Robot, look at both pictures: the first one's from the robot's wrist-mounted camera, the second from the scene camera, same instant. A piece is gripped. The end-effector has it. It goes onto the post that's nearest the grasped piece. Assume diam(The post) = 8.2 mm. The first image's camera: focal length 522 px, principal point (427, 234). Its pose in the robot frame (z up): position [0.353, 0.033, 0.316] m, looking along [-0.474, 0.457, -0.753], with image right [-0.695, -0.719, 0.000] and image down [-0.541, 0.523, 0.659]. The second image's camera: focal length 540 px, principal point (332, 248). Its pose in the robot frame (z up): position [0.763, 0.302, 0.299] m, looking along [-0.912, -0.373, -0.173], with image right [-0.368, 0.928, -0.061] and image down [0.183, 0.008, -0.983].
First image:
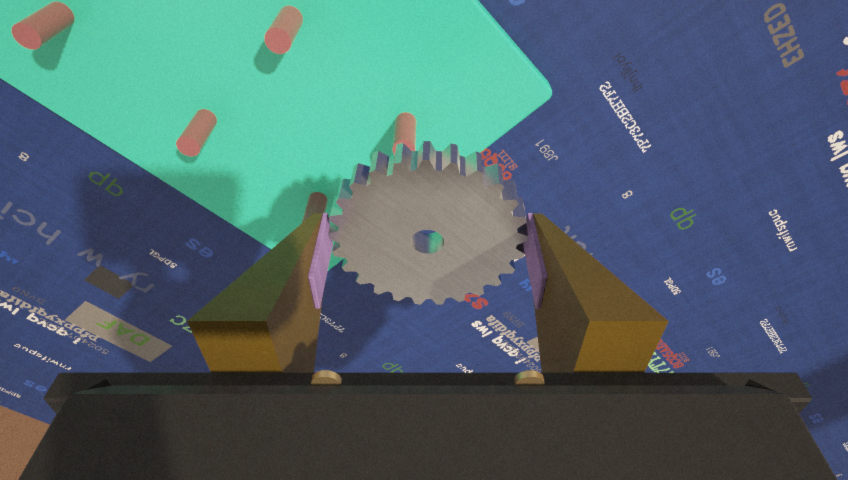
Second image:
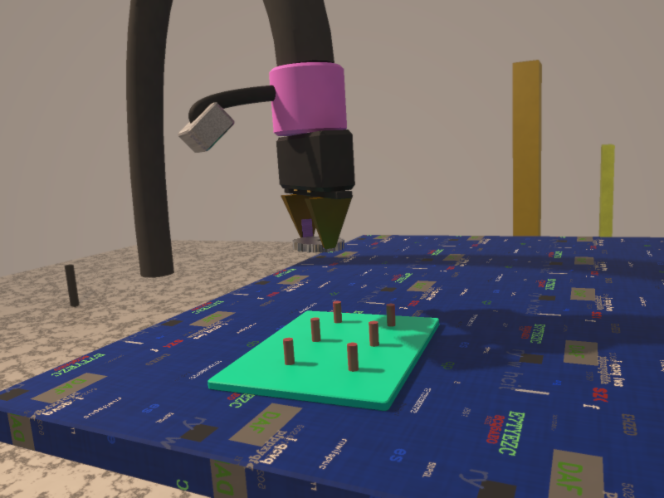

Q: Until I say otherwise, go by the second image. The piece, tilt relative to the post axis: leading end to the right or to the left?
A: Left
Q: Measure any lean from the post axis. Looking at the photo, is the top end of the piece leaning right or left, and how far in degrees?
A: Right, 3°
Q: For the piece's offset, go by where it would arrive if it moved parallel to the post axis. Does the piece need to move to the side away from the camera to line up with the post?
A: No
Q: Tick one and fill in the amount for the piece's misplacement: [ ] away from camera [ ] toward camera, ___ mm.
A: Away from camera, 3.3 mm
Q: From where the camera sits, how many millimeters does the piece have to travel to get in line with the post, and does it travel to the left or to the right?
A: 14.4 mm, to the right
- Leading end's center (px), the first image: (428, 221)
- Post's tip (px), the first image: (404, 149)
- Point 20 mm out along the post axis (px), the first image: (401, 182)
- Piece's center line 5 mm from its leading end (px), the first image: (427, 234)
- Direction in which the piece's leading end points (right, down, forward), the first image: [0.03, -0.69, 0.72]
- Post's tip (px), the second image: (336, 302)
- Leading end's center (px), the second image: (318, 247)
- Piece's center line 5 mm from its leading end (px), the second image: (318, 242)
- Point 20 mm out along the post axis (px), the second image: (335, 282)
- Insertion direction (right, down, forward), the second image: [0.06, 0.98, 0.17]
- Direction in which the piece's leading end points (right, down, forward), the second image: [0.01, 0.98, 0.18]
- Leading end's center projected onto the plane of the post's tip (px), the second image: (322, 302)
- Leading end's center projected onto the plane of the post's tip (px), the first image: (428, 119)
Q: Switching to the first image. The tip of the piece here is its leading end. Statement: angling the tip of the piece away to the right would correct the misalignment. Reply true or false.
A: false
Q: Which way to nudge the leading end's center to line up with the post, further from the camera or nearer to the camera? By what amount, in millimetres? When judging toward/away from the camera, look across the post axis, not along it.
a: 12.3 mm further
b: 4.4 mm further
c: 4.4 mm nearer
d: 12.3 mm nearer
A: a
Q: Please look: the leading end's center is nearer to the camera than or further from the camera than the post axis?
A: Nearer
